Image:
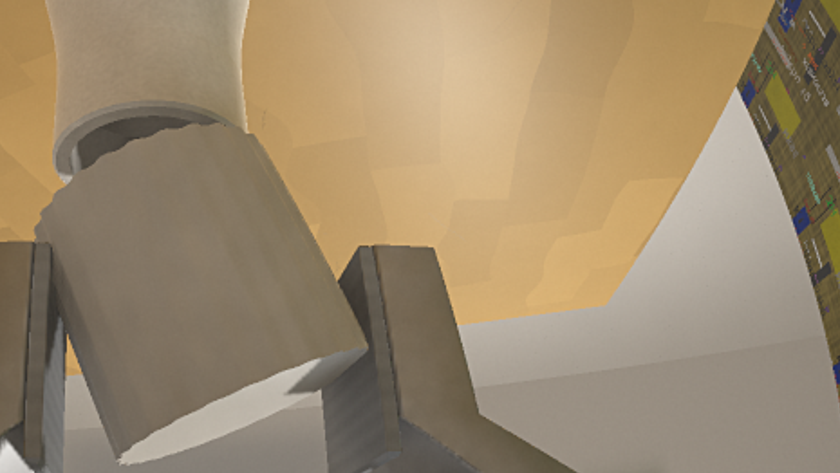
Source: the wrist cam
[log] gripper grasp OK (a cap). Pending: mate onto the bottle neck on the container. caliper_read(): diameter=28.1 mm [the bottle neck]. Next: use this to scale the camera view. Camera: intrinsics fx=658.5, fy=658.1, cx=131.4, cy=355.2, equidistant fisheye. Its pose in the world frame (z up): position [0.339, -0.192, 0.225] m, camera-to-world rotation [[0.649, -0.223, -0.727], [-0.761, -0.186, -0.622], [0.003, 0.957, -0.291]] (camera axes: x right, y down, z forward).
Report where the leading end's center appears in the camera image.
(152, 204)
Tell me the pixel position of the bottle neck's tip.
(151, 165)
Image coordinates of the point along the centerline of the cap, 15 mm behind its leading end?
(197, 302)
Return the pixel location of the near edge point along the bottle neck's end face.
(150, 106)
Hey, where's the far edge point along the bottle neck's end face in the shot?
(152, 211)
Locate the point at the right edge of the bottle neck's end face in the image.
(245, 164)
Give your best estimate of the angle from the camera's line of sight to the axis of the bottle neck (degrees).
57
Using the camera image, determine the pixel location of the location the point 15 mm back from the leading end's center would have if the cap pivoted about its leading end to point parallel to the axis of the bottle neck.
(154, 310)
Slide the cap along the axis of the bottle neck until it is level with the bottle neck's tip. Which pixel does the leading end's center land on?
(151, 154)
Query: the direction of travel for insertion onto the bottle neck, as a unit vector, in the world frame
[0.00, 0.00, -1.00]
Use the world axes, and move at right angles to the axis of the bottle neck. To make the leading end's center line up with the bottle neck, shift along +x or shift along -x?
-x
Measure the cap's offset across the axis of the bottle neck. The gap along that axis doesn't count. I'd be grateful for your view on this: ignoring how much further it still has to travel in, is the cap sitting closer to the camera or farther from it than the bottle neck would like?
closer
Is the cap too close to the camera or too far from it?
Too close
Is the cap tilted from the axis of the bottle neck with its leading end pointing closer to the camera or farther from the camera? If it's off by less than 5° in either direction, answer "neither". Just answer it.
neither
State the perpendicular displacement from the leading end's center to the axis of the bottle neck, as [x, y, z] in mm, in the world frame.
[-1.9, -1.7, 0.0]
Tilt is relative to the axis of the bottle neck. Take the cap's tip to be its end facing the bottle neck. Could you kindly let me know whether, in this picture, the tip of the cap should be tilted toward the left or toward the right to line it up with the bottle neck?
The tip should be tilted toward the right.
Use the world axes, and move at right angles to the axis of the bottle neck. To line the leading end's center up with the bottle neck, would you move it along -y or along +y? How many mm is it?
1.7 mm -y
